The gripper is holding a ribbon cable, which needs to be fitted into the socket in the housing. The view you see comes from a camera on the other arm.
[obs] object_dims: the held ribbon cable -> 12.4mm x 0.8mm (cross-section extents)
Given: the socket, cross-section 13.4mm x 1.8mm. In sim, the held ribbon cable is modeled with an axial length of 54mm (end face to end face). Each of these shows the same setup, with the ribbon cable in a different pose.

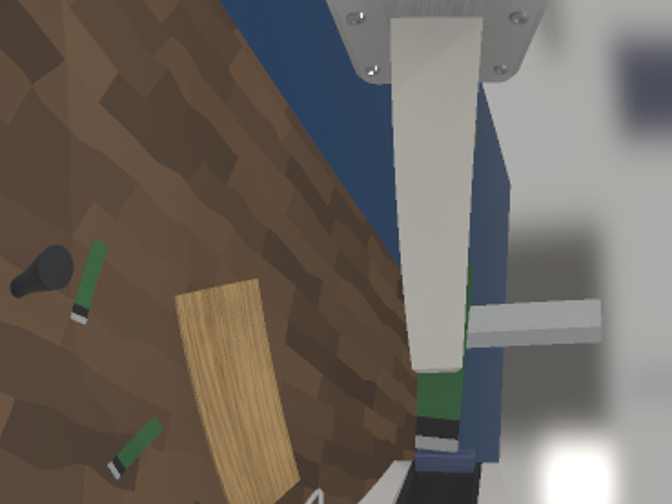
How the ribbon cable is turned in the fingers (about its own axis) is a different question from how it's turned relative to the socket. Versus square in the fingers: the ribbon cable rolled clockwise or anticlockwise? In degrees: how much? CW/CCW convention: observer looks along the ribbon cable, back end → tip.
Clockwise, 8°
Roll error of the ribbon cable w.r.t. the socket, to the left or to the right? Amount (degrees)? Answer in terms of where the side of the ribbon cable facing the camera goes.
0°
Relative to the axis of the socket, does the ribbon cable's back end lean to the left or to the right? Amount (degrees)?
Right, 5°
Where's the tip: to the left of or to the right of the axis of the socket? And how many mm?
Left, 2.5 mm

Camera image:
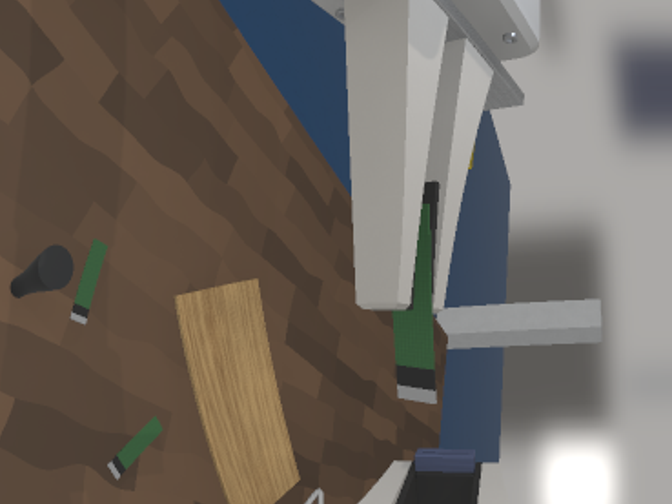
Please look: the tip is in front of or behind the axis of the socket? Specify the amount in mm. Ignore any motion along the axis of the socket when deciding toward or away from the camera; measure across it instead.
Behind, 1.3 mm
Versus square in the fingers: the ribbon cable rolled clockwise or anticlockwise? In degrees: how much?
Anticlockwise, 1°
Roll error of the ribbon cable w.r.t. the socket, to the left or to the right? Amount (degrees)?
Left, 22°
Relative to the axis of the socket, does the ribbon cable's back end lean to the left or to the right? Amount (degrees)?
Left, 2°
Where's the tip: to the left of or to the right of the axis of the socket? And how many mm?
Left, 7.5 mm

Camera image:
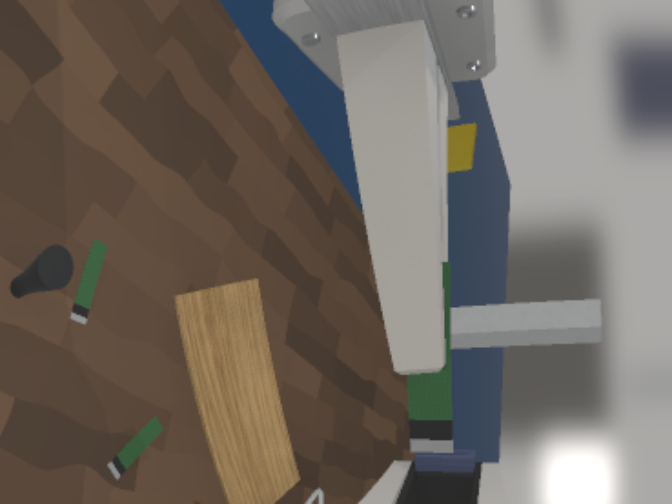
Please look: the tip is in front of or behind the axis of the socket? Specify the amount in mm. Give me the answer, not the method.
0.0 mm
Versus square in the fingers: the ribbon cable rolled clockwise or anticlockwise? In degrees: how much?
0°
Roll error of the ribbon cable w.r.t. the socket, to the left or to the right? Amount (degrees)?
0°
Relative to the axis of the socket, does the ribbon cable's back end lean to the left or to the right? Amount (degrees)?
0°
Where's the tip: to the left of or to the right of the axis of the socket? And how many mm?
Left, 3.8 mm

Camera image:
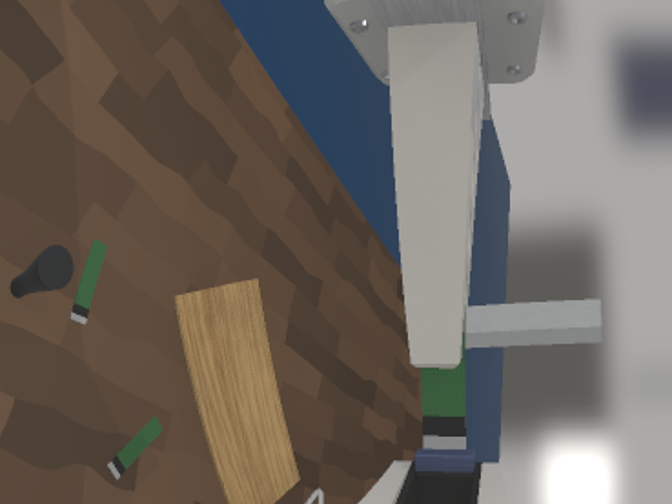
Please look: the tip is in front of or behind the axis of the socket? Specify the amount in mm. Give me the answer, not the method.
0.0 mm
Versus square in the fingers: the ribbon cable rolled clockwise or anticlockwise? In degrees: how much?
0°
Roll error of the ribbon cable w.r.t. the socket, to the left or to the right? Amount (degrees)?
0°
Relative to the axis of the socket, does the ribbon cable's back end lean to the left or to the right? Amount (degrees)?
0°
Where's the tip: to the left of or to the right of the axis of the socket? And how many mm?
0.0 mm

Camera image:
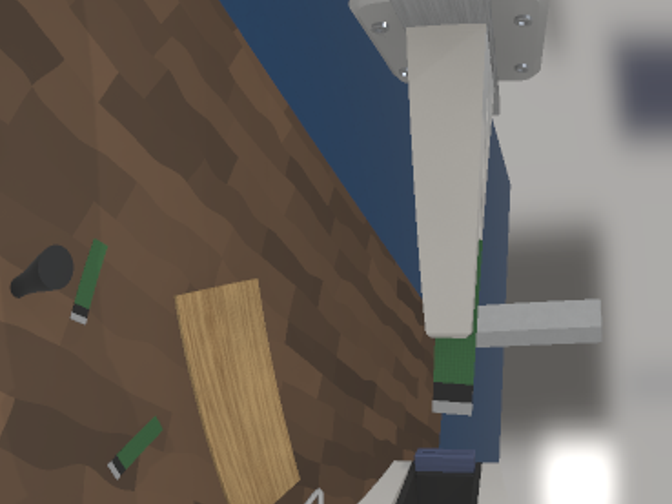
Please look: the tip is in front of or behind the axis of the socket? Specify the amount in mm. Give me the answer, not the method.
Behind, 14.1 mm
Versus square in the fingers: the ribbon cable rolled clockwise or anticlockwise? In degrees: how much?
0°
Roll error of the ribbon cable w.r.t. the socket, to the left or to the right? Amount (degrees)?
Left, 1°
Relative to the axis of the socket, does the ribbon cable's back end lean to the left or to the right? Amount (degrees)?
Right, 3°
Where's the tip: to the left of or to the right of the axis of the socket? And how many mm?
Right, 2.5 mm

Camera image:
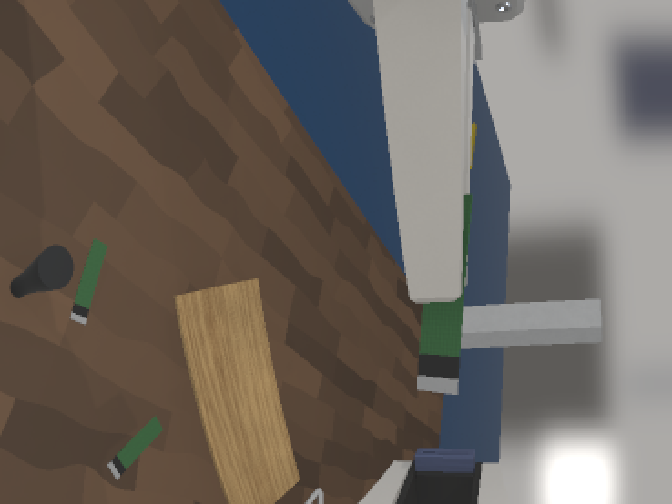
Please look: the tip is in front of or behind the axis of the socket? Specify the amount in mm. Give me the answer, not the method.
In front, 4.5 mm
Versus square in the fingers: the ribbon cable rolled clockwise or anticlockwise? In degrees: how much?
Clockwise, 24°
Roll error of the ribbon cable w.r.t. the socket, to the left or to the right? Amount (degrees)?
Left, 23°
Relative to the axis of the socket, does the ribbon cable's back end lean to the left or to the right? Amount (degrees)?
Right, 5°
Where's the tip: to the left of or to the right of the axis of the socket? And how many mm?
Left, 1.8 mm

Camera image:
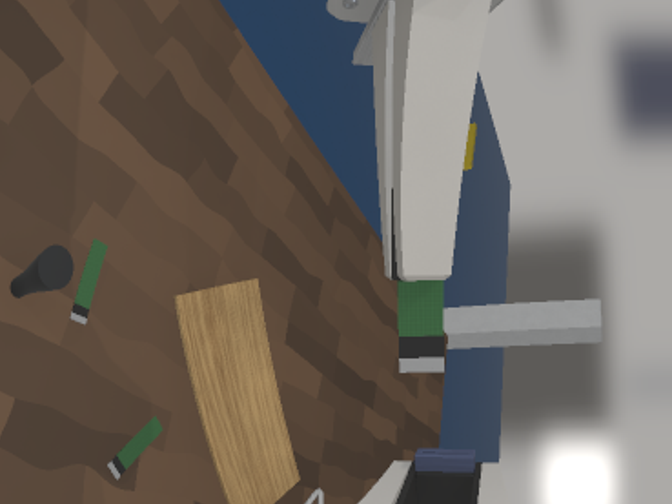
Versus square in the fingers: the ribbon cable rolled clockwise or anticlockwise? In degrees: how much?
Clockwise, 19°
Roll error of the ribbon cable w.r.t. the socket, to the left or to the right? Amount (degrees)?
Right, 9°
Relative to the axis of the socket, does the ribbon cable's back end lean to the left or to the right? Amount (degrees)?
0°
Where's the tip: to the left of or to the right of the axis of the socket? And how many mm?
Left, 5.8 mm

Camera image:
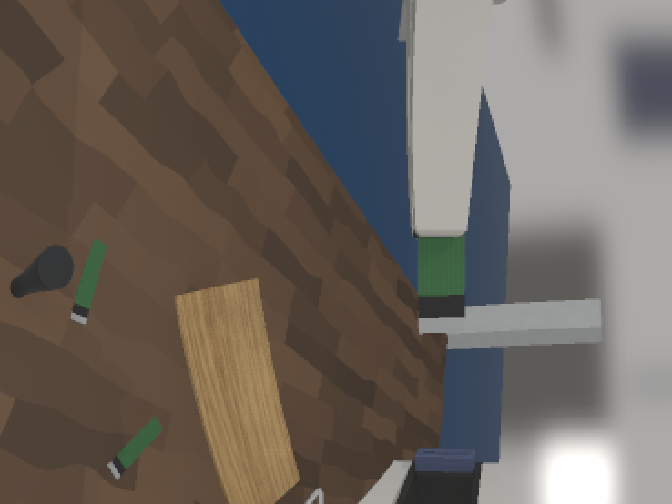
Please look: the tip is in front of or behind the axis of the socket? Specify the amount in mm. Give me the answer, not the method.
In front, 2.6 mm
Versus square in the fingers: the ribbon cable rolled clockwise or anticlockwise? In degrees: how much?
0°
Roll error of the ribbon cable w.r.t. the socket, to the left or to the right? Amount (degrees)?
Right, 15°
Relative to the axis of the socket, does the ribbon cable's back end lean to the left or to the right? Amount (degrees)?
0°
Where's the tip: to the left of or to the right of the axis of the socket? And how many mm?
Left, 0.2 mm
